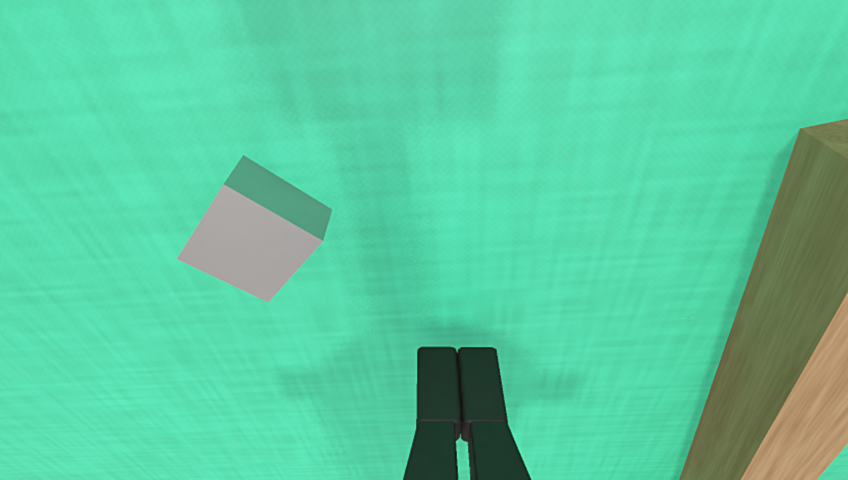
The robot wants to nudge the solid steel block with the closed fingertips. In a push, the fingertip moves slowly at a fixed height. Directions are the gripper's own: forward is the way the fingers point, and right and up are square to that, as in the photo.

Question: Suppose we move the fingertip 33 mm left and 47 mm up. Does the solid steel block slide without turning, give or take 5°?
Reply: No

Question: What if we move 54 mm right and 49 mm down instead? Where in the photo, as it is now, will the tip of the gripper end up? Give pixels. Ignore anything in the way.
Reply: (605, 442)

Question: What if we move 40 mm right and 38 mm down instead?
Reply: (570, 427)
